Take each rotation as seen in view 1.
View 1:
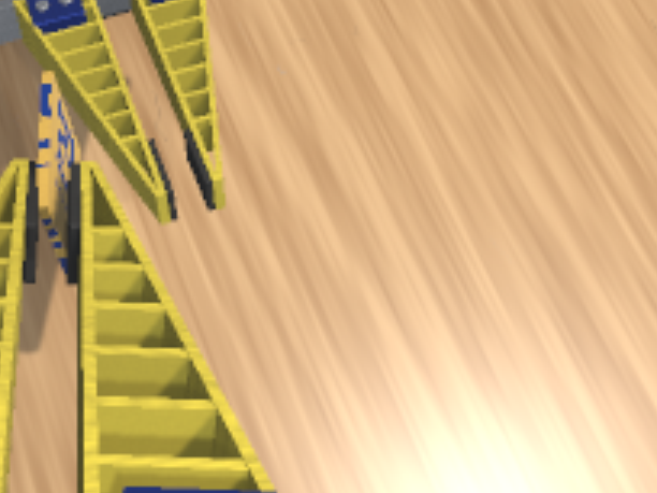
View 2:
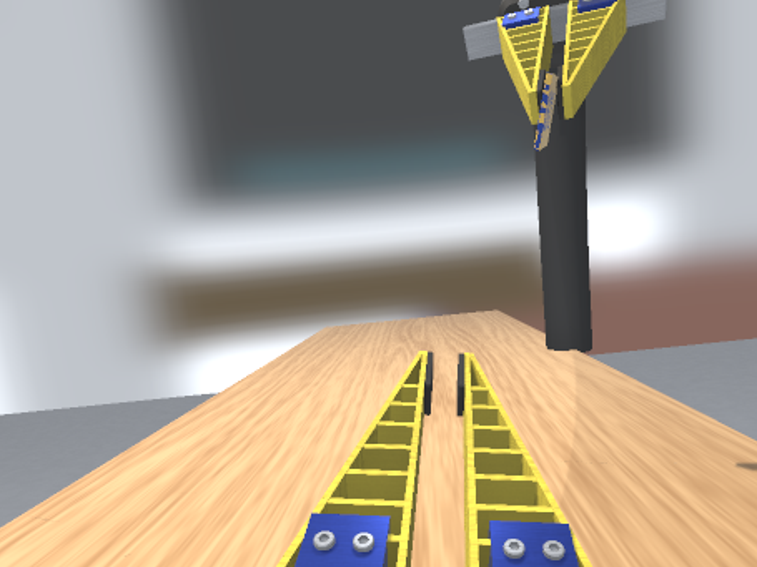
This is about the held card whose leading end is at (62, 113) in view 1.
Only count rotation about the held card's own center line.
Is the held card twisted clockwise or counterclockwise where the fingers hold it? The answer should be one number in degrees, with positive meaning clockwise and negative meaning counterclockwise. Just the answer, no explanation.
-15

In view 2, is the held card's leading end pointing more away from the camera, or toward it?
toward

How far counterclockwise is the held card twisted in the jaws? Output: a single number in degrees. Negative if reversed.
15

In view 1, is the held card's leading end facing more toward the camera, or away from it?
away
